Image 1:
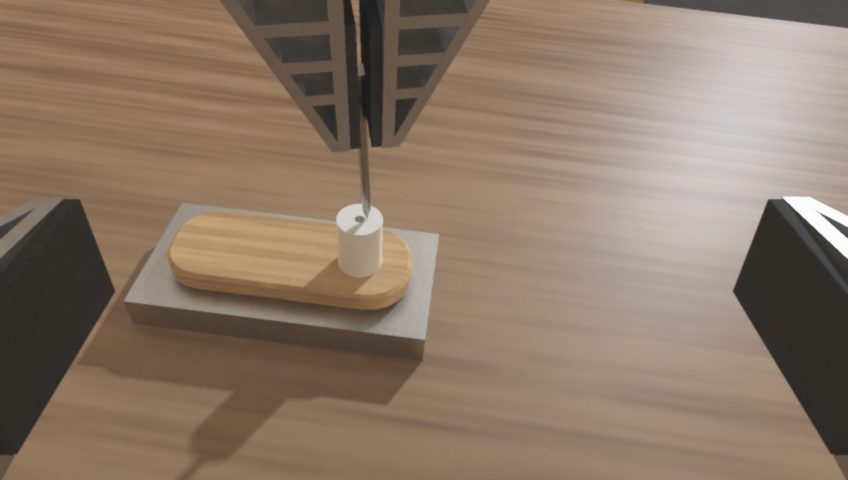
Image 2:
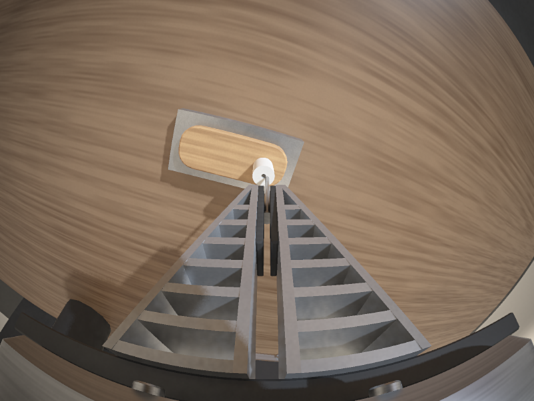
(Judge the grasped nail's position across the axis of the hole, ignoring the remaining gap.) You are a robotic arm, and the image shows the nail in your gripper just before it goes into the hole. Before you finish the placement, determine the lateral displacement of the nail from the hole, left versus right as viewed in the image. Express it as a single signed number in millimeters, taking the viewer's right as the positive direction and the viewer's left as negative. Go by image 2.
+1.7 mm

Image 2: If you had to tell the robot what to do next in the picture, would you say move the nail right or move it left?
I'd say move it left.

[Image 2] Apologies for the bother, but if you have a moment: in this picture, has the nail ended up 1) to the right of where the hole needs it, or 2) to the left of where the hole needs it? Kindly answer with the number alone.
1

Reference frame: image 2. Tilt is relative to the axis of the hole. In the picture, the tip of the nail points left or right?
right
